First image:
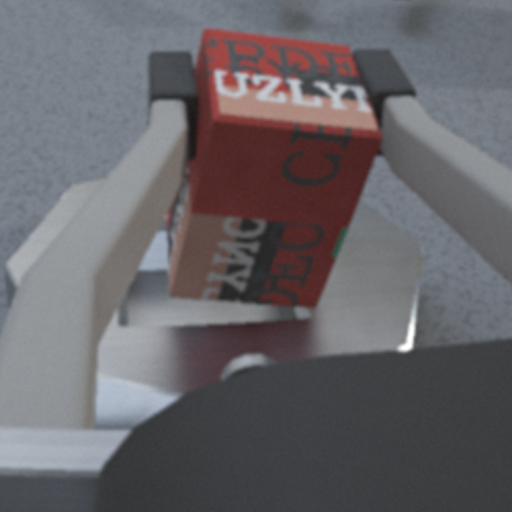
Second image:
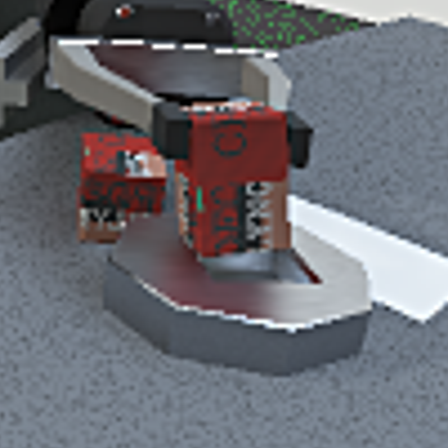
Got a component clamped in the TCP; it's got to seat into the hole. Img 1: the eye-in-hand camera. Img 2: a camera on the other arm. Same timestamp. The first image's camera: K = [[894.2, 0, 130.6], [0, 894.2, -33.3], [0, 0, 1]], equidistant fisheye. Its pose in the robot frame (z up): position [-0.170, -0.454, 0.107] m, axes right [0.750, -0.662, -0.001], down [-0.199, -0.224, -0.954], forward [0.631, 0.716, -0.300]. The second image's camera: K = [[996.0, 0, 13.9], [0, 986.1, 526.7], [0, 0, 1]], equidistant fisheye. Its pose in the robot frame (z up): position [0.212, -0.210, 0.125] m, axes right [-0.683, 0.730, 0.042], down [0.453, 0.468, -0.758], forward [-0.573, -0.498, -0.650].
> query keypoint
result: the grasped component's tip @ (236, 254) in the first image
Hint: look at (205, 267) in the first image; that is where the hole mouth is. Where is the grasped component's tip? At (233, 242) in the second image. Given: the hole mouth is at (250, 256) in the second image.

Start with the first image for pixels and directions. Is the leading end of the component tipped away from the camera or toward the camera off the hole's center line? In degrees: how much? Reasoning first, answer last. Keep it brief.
If it were straight, the component would be seen about 54° from end-on
It's seen about 47° from end-on
Its rear end leans 54 - 47 = 7° toward the camera, so its leading end points away from the camera
Answer: Away, 7°

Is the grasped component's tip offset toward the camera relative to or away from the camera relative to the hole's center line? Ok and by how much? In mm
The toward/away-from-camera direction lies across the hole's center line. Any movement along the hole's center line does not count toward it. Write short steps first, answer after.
The first image: leading end at (236, 254), hole at (205, 267)
The second image: leading end at (233, 242), hole at (250, 256)
Let g be the gap along the axis, d the offset away from the first image's camera, and s the offset to the right in the first image
s ≈ 6.3 mm
In the first image it looks 2.8 mm out along the axis: 0.8 g + 0.6 d - 0.01 s = 2.8
In the second image it looks 3.7 mm out along the axis: 0.92 g - 0.38 d - 0.1 s = 3.7
Solving: g = 4.3 mm, d = -1.0 mm
Answer: Toward, 1.0 mm

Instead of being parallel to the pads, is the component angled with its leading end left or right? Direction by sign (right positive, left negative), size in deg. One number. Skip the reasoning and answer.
-8

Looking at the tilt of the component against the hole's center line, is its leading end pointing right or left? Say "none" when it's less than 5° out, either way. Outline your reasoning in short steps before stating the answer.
Leading end at (236, 254)
30 mm back along its center line: (271, 140)
If it were straight, that would be at (245, 126)
The difference has a component of 26.1 px right
At about 5.32 px/mm, that's 26.1 / 5.32 = 4.9 mm
Its rear end leans asin(4.9 / 30) = 9° that way, so its leading end points left
Answer: Left

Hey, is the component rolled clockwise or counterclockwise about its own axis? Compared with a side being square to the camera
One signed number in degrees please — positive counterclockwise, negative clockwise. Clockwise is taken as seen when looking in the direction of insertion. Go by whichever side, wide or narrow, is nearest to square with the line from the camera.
+17

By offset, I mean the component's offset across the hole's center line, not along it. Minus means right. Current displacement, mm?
-6.3 mm
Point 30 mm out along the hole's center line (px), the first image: (211, 142)
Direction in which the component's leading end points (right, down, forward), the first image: [-0.14, 0.88, 0.44]
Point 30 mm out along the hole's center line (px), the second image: (265, 172)
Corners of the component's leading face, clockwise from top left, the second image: (182, 235), (259, 227), (286, 249), (204, 258)
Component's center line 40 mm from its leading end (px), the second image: (227, 123)
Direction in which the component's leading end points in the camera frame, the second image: [0.12, 0.84, 0.53]
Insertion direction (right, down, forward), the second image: [-0.04, 0.76, 0.65]
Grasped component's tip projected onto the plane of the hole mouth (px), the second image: (231, 253)
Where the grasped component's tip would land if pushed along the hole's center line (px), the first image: (235, 271)
